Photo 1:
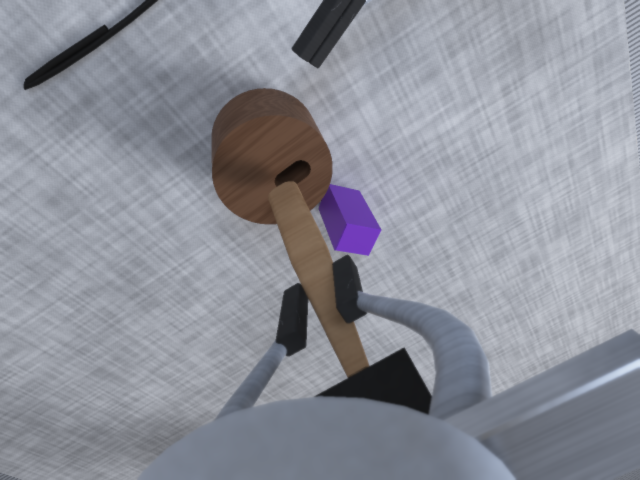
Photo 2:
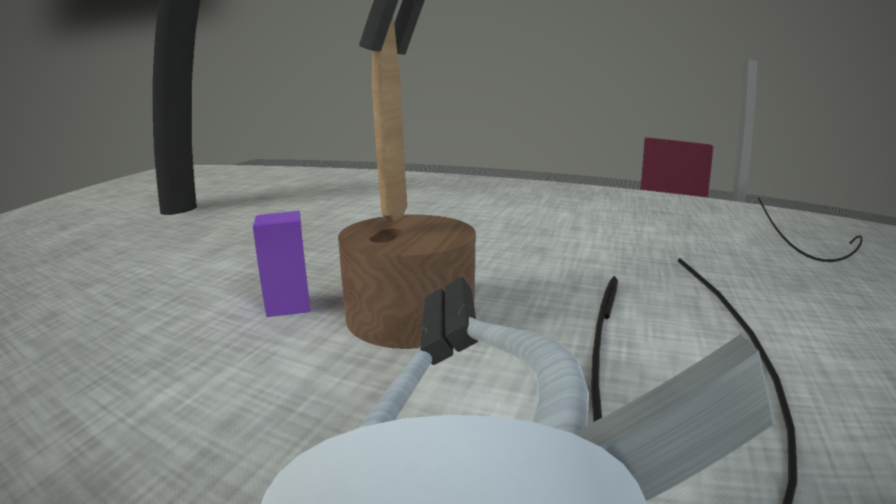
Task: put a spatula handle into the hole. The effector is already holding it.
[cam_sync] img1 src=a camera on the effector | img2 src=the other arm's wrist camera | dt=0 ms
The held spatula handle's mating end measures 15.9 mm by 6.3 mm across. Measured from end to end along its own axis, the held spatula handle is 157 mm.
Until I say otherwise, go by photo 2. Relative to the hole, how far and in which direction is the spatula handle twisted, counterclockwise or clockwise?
It's twisted 9° clockwise.

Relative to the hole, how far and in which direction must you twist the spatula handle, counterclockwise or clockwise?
Twist it 9° counterclockwise.

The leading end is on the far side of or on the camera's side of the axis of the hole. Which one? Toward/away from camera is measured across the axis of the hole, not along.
Far side

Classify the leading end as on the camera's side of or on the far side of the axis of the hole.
Far side

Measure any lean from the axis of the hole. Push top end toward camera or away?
away

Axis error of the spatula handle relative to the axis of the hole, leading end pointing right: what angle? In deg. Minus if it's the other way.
2

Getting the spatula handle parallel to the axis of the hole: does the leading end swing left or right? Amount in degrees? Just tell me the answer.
Left, 2°

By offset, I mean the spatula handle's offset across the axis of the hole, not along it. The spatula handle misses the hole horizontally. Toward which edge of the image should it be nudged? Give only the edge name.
left

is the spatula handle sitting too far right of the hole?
yes

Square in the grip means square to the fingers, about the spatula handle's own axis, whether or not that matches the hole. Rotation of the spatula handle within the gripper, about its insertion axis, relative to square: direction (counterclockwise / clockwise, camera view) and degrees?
clockwise, 4°

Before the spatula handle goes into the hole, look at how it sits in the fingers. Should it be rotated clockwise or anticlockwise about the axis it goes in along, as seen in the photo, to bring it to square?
It should be rotated anticlockwise.
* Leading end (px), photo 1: [281, 188]
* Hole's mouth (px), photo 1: [292, 175]
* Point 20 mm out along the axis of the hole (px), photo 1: [299, 195]
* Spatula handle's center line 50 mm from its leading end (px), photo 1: [304, 243]
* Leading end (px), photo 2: [395, 218]
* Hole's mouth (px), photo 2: [386, 235]
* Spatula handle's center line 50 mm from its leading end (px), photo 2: [387, 105]
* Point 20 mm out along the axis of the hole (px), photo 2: [384, 190]
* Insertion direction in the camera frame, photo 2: [0.00, 0.94, 0.33]
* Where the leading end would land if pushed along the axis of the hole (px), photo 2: [395, 230]
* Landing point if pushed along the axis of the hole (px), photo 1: [279, 182]
